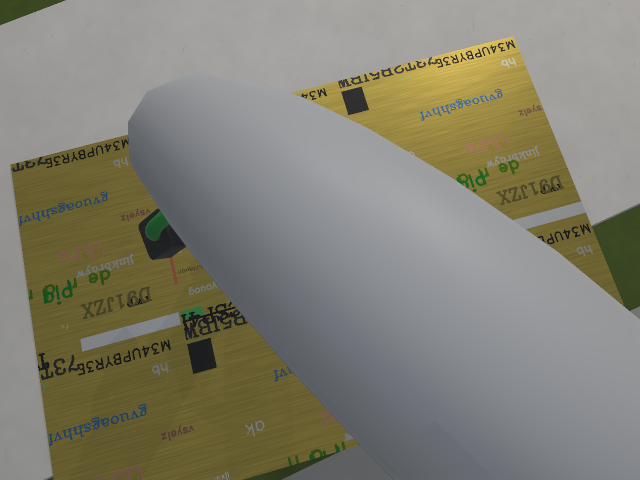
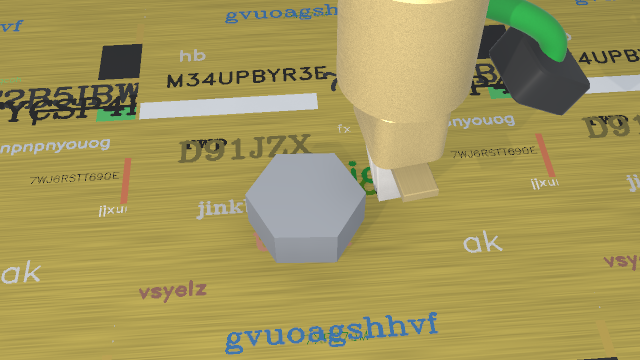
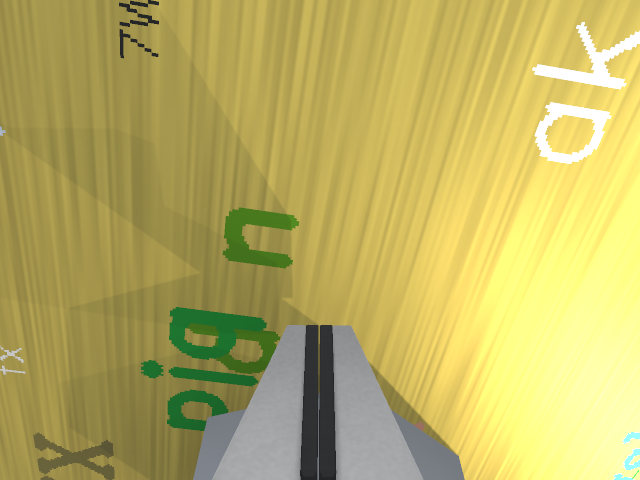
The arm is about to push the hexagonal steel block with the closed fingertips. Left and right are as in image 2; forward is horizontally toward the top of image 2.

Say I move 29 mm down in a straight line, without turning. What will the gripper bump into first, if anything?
The table
